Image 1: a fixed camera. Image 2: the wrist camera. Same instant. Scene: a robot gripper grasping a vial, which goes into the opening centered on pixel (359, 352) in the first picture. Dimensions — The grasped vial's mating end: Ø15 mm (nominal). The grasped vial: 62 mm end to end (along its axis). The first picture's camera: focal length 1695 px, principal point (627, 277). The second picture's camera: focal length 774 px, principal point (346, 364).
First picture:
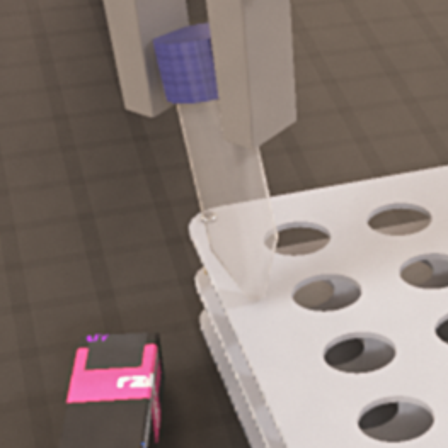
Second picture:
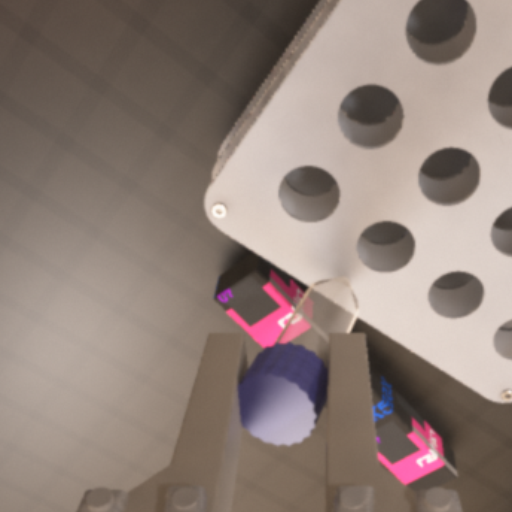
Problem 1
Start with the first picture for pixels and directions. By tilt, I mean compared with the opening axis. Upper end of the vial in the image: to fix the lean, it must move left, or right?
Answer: right
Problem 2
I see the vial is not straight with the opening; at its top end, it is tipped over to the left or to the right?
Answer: It is tipped to the left.
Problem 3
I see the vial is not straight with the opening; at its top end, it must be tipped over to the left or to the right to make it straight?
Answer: It must be tipped to the right.
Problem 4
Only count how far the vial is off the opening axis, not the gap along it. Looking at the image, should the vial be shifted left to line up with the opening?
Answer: No
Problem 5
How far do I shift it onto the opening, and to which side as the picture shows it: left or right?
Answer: 21.5 mm to the right
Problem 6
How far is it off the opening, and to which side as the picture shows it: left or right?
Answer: 21.5 mm to the left
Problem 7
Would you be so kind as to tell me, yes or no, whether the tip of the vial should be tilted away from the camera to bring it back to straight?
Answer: Yes
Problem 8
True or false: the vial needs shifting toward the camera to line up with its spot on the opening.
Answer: True
